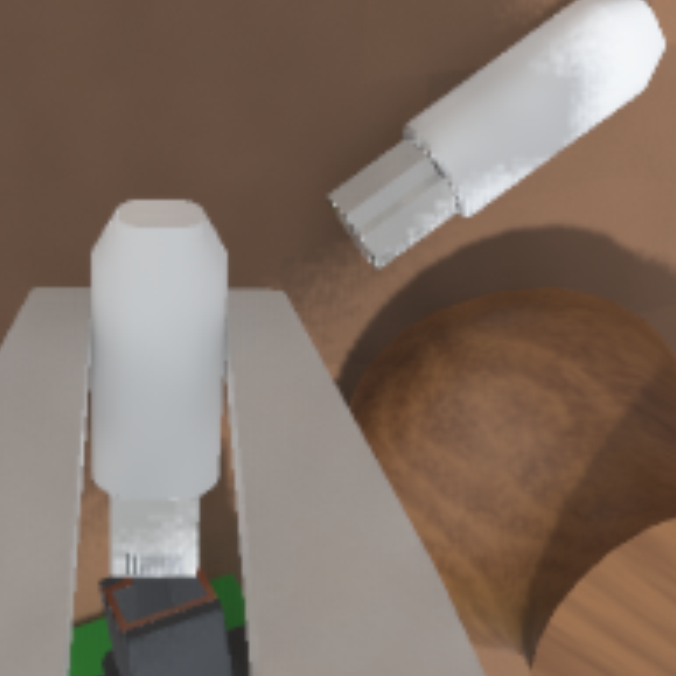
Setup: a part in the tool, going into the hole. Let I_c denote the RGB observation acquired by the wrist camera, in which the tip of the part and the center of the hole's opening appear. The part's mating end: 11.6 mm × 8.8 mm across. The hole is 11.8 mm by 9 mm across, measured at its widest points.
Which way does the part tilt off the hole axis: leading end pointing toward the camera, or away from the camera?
toward
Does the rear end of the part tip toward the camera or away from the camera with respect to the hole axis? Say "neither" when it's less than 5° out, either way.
neither
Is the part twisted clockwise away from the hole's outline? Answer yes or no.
Yes
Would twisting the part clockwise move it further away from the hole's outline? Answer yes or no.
Yes
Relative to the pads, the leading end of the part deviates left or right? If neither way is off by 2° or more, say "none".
none
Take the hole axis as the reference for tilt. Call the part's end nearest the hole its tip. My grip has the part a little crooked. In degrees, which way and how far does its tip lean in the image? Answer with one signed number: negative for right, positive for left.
9°
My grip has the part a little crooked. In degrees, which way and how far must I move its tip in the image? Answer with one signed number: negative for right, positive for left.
-9°
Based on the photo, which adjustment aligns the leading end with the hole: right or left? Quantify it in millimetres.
0 mm
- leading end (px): (153, 561)
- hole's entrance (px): (159, 593)
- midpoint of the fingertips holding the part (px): (158, 304)
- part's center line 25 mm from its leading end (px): (156, 409)
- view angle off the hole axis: 46°
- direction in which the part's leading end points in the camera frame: [-0.02, 0.88, 0.47]
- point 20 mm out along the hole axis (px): (138, 483)
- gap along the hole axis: 6 mm
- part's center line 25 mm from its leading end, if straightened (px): (127, 417)
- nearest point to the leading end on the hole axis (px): (153, 561)
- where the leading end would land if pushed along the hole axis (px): (159, 593)
